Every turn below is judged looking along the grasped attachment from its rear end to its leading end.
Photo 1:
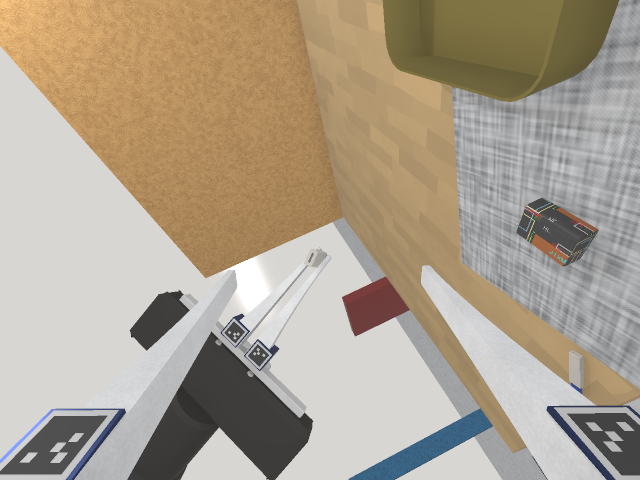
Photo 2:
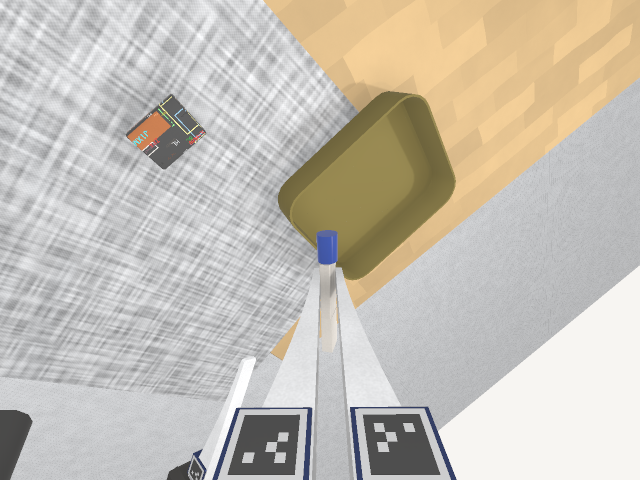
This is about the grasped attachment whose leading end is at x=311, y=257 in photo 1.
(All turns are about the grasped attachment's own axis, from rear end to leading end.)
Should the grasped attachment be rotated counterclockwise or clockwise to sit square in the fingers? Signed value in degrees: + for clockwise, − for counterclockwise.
-15
